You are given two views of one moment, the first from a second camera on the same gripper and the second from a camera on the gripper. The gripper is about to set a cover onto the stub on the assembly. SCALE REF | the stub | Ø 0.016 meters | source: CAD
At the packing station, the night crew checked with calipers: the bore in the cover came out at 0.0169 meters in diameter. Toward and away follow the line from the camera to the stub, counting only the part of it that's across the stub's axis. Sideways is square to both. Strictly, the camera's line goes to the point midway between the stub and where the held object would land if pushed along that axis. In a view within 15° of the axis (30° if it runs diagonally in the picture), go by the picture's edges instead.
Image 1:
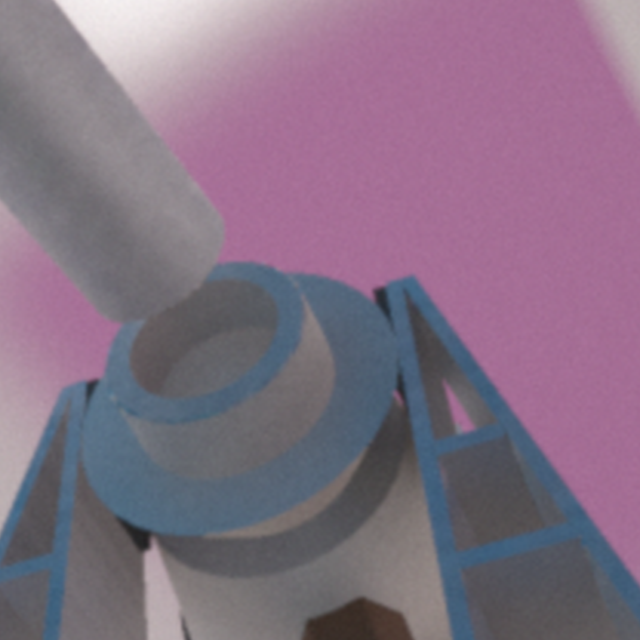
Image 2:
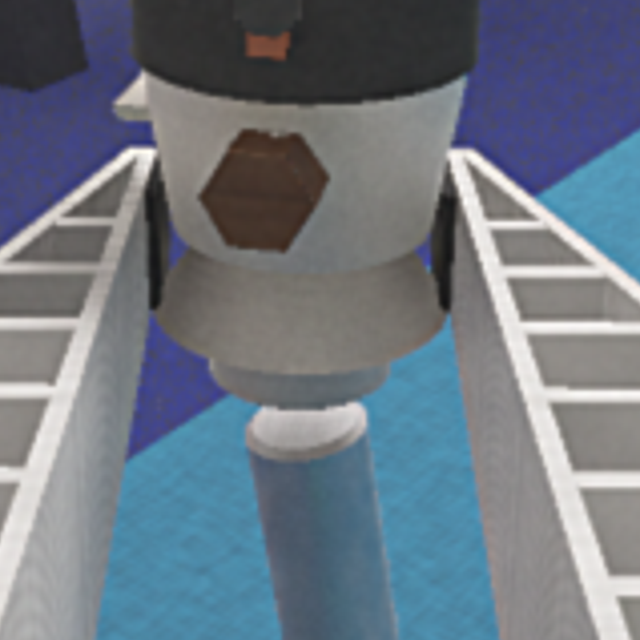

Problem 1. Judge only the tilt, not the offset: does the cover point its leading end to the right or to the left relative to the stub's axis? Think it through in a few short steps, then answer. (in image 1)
Leading end at (202, 336)
50 mm back along its center line: (354, 608)
If it were straight, that would be at (413, 590)
The difference has a component of 57.6 px to the left
At about 8.12 px/mm, that's 57.6 / 8.12 = 7.1 mm
Its tail end leans asin(7.1 / 50) = 8° that way, so its leading end points to the right
Answer: Right

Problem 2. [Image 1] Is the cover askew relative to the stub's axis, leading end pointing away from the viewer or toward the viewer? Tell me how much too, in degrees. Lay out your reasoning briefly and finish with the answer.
Leading end at (202, 336)
50 mm back along its center line: (354, 608)
If it were straight, that would be at (413, 590)
The difference has a component of 21.2 px away from the viewer
At about 6.43 px/mm, that's 21.2 / 6.43 = 3.3 mm
Its tail end leans asin(3.3 / 50) = 4° that way, so its leading end points toward the viewer
Answer: 4 degrees toward

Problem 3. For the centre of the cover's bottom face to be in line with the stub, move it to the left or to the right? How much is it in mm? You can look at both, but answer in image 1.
1.3 mm right
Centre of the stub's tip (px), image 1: (163, 268)
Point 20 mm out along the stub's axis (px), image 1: (259, 386)
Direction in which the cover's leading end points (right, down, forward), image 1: [-0.40, -0.74, -0.55]
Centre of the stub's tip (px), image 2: (304, 419)
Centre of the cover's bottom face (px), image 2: (299, 365)
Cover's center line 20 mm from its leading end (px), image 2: (302, 220)
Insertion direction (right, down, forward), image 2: [0.14, 0.92, 0.38]
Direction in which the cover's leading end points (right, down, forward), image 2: [-0.01, 0.93, 0.38]
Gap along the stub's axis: 8.9 mm
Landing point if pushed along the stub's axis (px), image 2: (309, 425)
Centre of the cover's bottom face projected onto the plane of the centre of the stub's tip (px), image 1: (157, 282)

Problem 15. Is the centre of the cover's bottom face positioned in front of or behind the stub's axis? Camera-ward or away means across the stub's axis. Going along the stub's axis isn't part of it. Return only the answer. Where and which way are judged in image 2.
In front

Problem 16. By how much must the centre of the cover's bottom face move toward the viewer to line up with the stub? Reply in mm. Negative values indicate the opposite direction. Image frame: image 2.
-1.8

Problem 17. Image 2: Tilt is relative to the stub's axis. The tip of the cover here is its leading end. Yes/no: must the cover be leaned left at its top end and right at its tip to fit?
yes

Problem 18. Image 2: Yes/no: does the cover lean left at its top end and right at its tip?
no
